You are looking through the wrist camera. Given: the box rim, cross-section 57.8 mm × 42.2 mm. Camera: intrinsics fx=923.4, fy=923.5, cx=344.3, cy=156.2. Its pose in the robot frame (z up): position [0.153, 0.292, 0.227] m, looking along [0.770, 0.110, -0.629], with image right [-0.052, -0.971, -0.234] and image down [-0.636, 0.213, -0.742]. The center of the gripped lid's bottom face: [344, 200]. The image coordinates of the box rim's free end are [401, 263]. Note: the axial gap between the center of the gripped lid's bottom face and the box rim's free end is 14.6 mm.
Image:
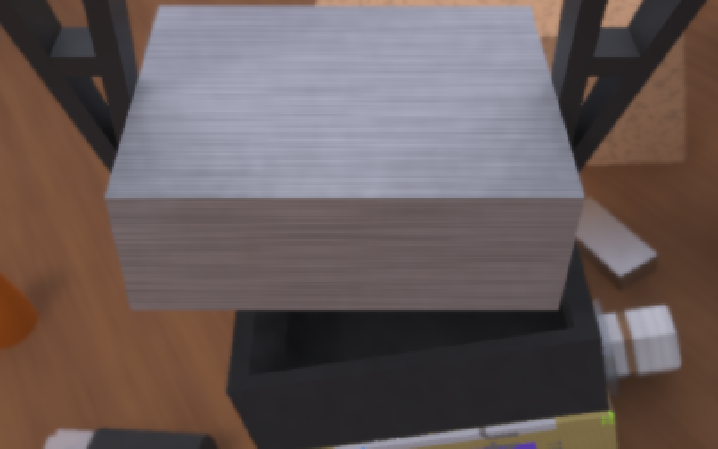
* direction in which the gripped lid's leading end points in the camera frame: [0.00, 0.75, 0.66]
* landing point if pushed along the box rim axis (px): [364, 261]

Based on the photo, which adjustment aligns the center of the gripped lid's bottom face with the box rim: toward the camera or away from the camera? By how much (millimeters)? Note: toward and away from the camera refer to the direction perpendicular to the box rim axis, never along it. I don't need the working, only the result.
toward, 3 mm

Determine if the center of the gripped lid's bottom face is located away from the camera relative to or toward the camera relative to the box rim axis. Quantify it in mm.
away, 3 mm

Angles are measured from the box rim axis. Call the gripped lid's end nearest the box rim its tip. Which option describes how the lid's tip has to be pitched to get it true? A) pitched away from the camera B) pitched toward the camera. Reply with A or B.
B

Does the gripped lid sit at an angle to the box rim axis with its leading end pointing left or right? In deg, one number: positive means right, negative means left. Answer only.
-13

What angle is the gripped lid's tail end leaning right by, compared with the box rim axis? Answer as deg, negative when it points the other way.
13

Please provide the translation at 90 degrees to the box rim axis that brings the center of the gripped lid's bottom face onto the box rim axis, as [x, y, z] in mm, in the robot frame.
[-2.2, -6.3, 0.0]

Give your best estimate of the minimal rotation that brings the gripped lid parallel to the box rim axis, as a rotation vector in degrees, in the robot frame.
[-13, 2, 0]
